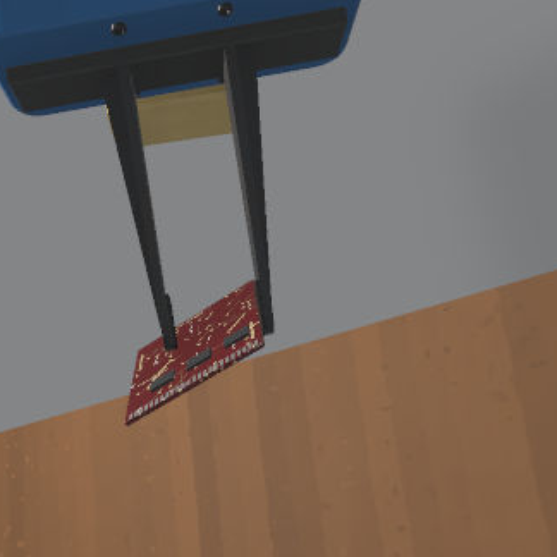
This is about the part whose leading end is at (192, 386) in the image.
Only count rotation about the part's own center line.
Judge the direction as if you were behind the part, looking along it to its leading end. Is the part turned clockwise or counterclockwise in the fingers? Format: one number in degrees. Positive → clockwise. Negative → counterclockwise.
25
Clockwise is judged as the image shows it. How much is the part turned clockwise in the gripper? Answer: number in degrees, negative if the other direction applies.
-25
